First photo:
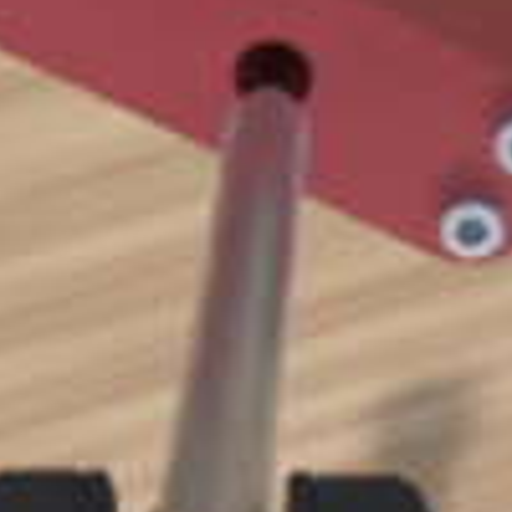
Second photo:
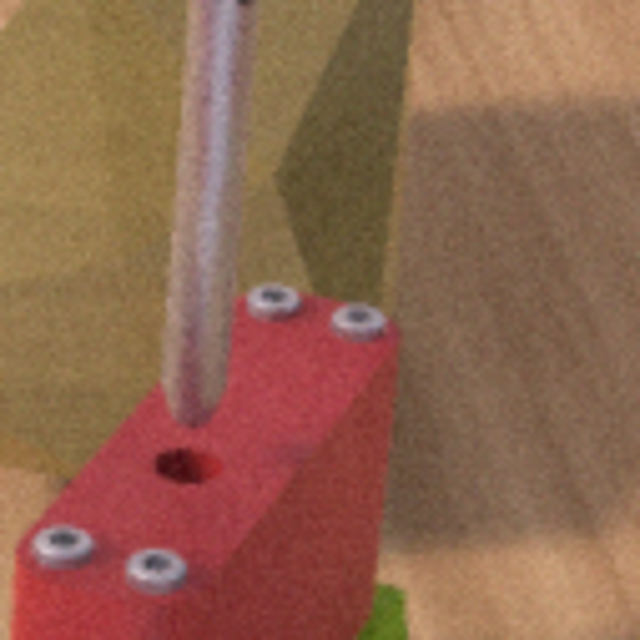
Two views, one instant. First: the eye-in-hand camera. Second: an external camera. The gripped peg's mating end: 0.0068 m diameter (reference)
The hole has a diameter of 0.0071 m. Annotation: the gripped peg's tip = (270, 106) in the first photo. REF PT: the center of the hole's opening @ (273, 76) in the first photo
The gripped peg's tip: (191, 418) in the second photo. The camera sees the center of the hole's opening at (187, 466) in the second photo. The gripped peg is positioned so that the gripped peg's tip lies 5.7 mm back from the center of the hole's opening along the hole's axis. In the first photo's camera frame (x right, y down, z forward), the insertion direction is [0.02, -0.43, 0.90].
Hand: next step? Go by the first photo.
It's lined up and straight, so slide it straight in.
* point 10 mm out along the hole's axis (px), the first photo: (265, 131)
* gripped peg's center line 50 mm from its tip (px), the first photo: (216, 493)
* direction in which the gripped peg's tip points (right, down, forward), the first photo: [0.02, -0.43, 0.90]
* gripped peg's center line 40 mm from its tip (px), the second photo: (220, 58)
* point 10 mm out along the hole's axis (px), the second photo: (194, 379)
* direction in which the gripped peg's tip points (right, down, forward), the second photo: [-0.10, 0.89, 0.45]
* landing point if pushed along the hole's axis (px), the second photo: (187, 466)
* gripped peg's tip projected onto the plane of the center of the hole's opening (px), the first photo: (274, 76)
